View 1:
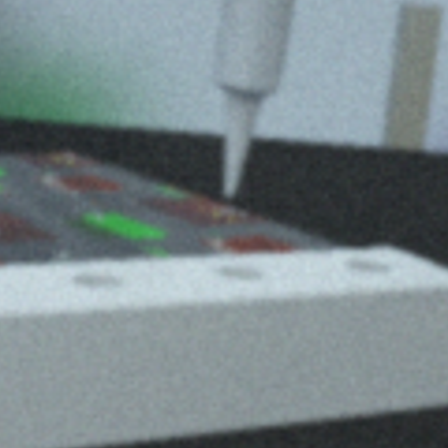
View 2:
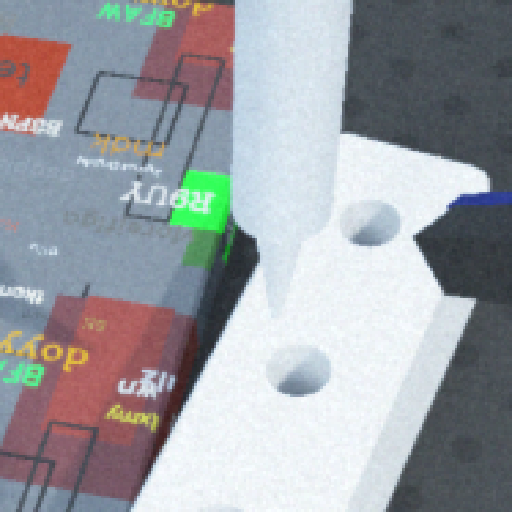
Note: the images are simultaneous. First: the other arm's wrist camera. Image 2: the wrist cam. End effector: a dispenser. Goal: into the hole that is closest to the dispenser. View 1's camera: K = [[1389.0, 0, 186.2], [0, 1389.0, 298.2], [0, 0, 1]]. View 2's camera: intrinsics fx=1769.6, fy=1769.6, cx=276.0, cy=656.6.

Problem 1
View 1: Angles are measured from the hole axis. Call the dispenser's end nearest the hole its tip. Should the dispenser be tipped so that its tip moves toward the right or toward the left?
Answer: Its tip should move toward the right.
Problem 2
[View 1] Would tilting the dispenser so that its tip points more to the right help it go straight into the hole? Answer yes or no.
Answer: yes
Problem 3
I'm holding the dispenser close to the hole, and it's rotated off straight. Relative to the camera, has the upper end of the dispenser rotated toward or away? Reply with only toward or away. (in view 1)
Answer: toward
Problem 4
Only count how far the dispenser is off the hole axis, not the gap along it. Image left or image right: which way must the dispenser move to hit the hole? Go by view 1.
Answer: Image right
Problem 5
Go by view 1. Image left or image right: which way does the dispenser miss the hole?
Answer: Image left
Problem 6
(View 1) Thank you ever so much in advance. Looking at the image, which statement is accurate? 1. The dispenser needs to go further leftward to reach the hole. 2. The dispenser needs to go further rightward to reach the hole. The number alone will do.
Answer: 2
